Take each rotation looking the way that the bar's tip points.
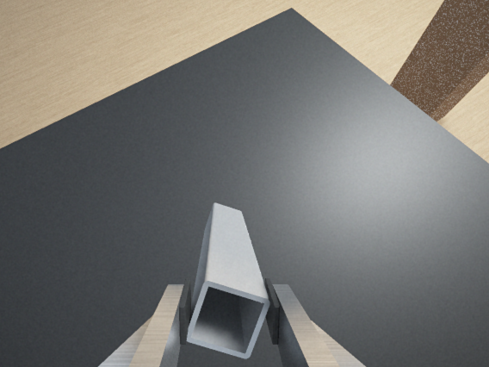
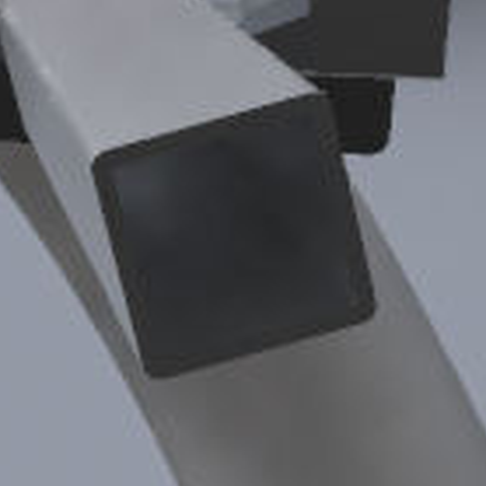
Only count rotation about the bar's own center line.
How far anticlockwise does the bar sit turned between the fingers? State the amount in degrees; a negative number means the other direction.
-18.1
